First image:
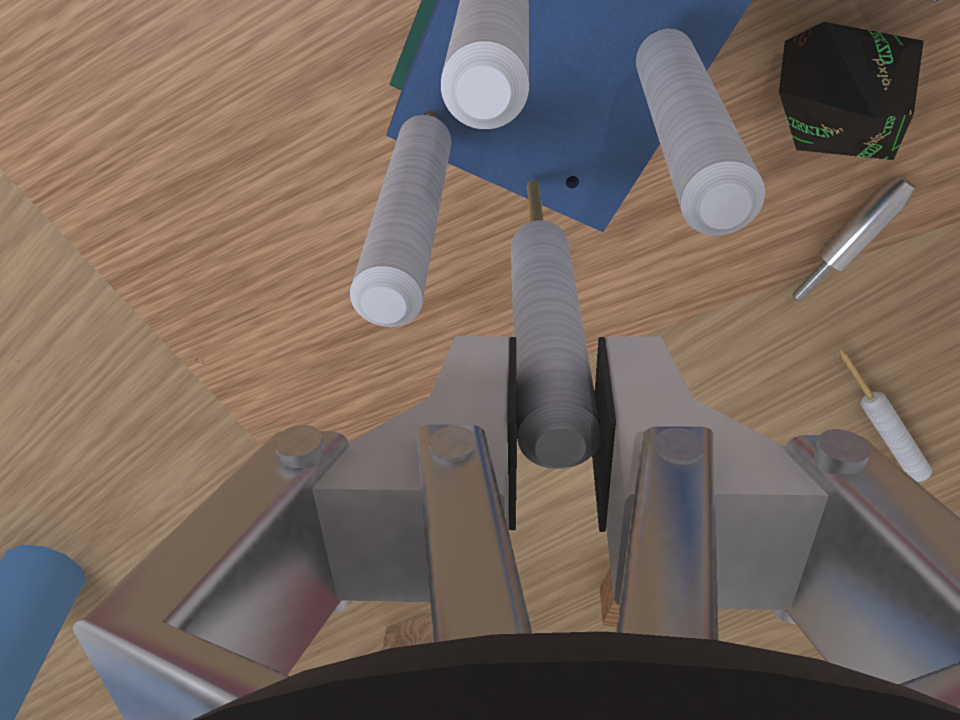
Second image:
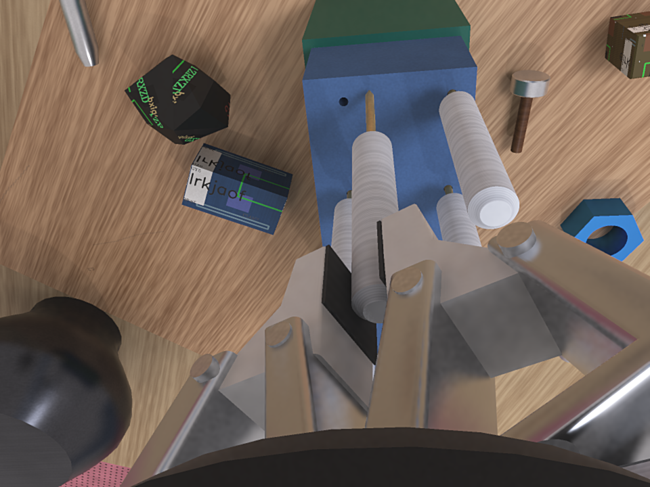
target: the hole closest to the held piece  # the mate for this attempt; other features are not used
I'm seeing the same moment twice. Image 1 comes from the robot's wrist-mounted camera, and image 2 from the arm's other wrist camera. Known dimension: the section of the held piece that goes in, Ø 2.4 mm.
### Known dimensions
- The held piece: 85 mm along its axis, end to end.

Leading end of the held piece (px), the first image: [532, 179]
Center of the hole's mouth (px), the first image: [572, 182]
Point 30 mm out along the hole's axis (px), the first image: [580, 259]
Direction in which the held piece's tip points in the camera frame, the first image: [0.02, -0.55, 0.83]
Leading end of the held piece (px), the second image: [369, 90]
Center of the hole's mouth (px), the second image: [343, 101]
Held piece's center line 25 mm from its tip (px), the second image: [371, 134]
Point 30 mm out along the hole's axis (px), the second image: [339, 146]
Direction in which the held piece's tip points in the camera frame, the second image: [0.04, -0.66, 0.75]
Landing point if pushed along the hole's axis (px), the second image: [369, 90]
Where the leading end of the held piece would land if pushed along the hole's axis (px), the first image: [532, 178]

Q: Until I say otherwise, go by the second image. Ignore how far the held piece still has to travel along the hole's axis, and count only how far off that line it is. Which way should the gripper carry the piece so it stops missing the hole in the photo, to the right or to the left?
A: It should carry it to the left.

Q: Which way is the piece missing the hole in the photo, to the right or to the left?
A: It's missing it to the right.

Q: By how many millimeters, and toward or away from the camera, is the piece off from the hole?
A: 3.7 mm toward the camera.

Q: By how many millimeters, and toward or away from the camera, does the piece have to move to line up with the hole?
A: 3.7 mm away from the camera.

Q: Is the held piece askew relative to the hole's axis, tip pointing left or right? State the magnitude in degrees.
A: 1.3° left

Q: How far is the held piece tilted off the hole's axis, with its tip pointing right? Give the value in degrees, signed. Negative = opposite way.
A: -1.3

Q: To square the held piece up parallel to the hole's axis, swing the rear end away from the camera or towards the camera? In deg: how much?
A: 5.5° towards

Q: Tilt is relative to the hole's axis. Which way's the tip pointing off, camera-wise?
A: Toward the camera.

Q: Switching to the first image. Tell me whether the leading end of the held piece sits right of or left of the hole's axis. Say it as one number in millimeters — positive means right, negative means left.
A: -8.1

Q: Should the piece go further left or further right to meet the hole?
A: right
